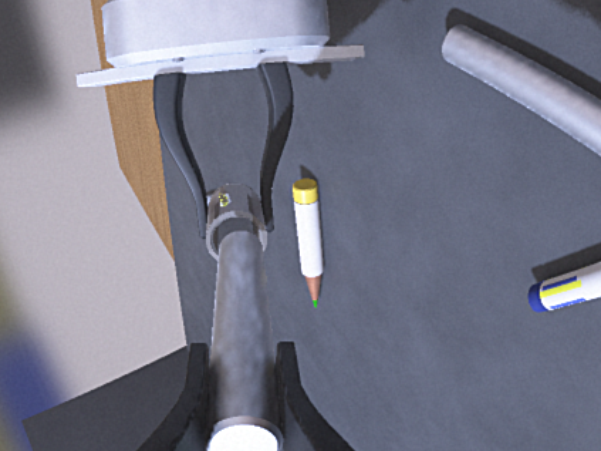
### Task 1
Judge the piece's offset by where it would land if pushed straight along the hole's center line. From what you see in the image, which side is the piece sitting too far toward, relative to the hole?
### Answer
The right
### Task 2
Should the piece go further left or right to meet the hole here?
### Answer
left
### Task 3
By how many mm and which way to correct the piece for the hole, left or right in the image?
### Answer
1.5 mm left
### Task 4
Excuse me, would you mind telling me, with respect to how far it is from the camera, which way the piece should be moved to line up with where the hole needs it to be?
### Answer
Farther from the camera
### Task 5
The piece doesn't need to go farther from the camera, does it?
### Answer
Yes, it does.
